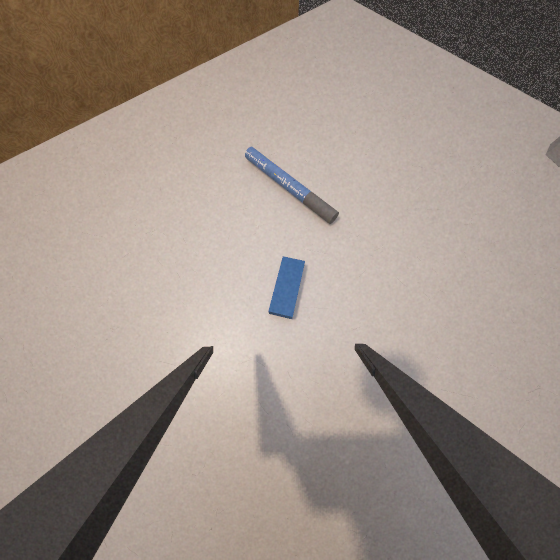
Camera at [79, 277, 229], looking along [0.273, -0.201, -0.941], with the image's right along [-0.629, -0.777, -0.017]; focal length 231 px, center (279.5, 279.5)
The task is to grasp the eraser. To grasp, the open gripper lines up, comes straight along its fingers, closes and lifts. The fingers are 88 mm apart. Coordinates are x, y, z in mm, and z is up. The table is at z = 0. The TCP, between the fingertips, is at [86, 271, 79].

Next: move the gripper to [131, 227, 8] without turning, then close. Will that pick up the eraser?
Yes.

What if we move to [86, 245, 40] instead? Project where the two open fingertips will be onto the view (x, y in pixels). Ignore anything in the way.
[254, 330] and [364, 328]

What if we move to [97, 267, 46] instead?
[222, 336] and [335, 334]

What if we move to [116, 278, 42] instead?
[199, 326] and [308, 324]

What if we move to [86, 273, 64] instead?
[217, 351] and [346, 349]

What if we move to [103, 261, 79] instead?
[212, 316] and [347, 314]

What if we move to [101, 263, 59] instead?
[220, 326] and [340, 324]

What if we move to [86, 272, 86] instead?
[209, 348] and [357, 346]

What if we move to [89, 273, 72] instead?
[211, 347] and [346, 345]
